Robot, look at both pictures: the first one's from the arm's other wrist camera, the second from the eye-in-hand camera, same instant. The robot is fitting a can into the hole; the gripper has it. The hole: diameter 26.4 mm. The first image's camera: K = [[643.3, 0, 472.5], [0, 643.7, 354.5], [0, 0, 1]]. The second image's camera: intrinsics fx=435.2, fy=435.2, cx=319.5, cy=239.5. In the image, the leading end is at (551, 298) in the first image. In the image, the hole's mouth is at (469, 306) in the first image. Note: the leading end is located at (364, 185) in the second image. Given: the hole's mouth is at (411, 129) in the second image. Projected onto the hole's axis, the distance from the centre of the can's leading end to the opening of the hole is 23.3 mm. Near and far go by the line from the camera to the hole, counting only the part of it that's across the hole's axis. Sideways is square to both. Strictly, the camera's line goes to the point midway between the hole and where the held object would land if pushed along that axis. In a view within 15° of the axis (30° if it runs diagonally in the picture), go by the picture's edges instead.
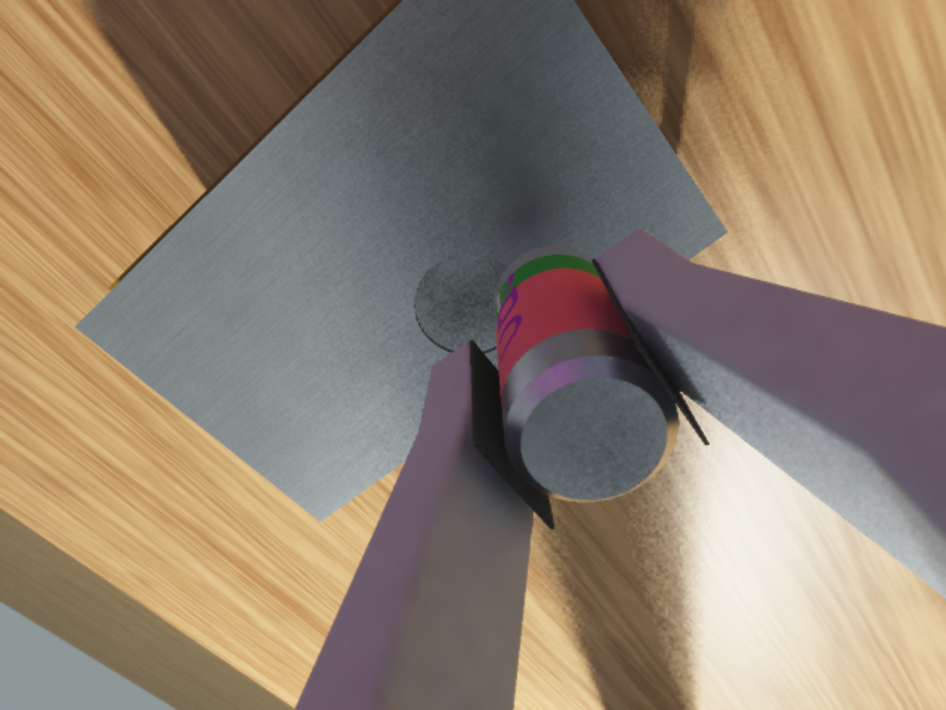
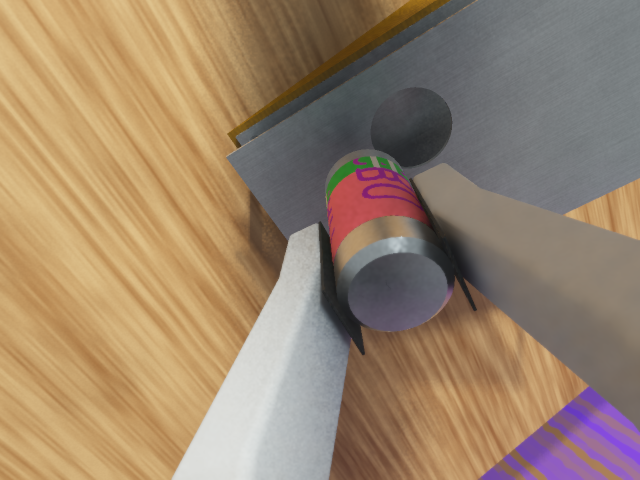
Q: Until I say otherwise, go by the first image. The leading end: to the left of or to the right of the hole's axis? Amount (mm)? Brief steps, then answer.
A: Leading end at (551, 298), hole at (469, 306)
Gap along the axis ≈ 23.3 mm
Pushed straight in, it lands at (538, 258)
Its miss has a component of 75.4 px to the right
Scale that way ≈ 4.29 px/mm
Offset = 75.4 / 4.29 = 17.6 mm
Answer: 17.6 mm right

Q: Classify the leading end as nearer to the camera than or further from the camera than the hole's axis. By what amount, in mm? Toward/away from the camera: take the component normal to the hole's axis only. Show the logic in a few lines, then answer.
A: The first image: leading end at (551, 298), hole at (469, 306)
The second image: leading end at (364, 185), hole at (411, 129)
Let g be the gap along the axis, d the offset away from the first image's camera, and s the offset to the right in the first image
s ≈ 17.6 mm
In the first image it looks -1.2 mm out along the axis: 0.4 g + 0.91 d - 0.13 s = -1.2
In the second image it looks 3.9 mm out along the axis: 0.35 g - 0.72 d - 0.61 s = 3.9
Solving: g = 23.3 mm, d = -9.0 mm
Answer: 9.0 mm nearer

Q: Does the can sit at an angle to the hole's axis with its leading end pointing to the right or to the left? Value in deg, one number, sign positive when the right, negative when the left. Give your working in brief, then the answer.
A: Leading end at (551, 298)
30 mm back along its center line: (572, 369)
If it were straight, that would be at (574, 374)
The difference has a component of 1.9 px to the left
At about 6.47 px/mm, that's 1.9 / 6.47 = 0.3 mm
Its rear end leans asin(0.3 / 30) = 1° that way, so its leading end points to the right
Answer: 1

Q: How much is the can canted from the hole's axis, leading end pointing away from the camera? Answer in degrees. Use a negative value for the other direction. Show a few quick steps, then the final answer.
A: If it were straight, the can would be seen about 24° from end-on
It's seen about 23° from end-on
Its rear end leans 24 - 23 = 1° nearer to the camera, so its leading end points further from the camera
Answer: 1
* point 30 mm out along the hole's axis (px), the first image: (471, 368)
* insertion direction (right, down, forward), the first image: [-0.02, -0.47, 0.88]
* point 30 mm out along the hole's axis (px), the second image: (435, 161)
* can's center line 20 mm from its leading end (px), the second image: (374, 218)
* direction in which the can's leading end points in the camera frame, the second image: [-0.04, -0.52, 0.85]
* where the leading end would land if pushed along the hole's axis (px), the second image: (356, 158)
